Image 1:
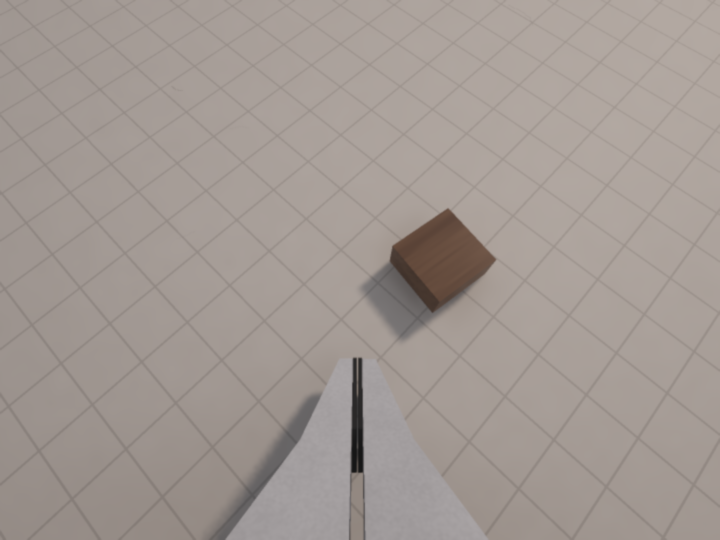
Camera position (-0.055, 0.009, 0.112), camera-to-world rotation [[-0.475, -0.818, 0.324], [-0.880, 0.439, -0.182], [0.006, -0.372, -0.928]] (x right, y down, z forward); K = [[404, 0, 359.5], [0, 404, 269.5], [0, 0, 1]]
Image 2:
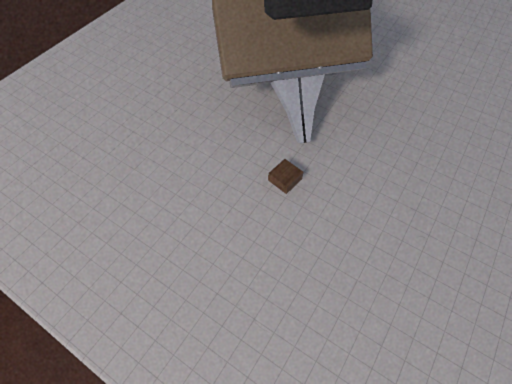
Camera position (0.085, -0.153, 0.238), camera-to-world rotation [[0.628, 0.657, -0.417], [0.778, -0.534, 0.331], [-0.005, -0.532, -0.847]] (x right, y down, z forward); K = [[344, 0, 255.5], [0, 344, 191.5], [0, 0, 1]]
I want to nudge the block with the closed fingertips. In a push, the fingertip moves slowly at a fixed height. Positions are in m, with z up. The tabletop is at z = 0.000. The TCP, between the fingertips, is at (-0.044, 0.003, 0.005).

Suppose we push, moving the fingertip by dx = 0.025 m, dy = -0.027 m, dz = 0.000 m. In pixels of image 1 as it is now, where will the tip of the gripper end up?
(398, 255)

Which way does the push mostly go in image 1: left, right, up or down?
up

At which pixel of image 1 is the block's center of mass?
(440, 260)

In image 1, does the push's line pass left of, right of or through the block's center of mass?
Left of it

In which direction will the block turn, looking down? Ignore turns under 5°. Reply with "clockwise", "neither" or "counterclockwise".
clockwise

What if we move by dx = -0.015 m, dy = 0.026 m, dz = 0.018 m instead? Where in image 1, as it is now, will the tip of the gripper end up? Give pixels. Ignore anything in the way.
(274, 503)

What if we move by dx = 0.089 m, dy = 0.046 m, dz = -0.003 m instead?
(92, 193)

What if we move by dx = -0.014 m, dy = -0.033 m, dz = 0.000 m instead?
(494, 361)
